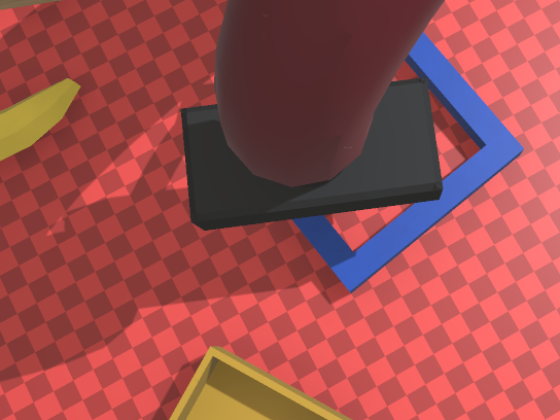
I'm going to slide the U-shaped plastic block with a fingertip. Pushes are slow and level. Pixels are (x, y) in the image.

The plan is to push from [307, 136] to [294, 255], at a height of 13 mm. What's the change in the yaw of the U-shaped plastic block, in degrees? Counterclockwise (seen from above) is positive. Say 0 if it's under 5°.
26
